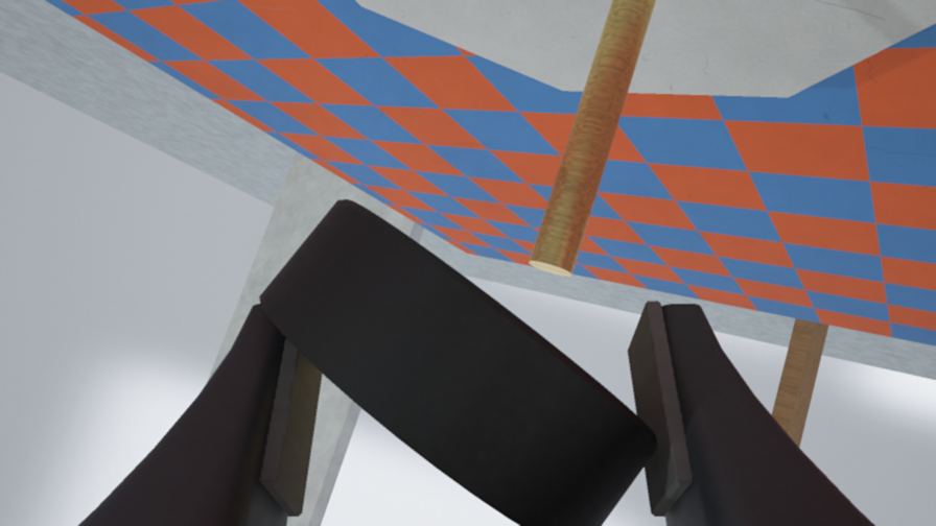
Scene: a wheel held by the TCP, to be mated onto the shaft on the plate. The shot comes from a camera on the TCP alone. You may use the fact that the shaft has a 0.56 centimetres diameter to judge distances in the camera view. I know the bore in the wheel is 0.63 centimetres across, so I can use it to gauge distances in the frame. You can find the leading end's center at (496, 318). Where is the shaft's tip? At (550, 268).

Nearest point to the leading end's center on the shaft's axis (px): (531, 329)

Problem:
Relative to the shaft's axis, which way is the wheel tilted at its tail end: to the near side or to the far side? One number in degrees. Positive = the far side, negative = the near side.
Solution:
1

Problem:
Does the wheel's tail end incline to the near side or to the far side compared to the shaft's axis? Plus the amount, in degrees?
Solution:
Far side, 1°
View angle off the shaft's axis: 79°
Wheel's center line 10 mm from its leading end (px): (447, 382)
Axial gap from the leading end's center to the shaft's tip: 8.0 mm

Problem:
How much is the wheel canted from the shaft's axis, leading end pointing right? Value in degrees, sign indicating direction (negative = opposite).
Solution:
20

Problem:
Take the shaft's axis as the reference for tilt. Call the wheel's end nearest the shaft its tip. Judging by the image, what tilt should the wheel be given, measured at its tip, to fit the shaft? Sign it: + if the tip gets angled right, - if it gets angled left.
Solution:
-20°
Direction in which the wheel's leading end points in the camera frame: [0.61, -0.79, 0.10]
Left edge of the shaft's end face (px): (528, 262)
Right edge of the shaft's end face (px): (571, 275)
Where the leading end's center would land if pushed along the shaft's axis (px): (515, 258)
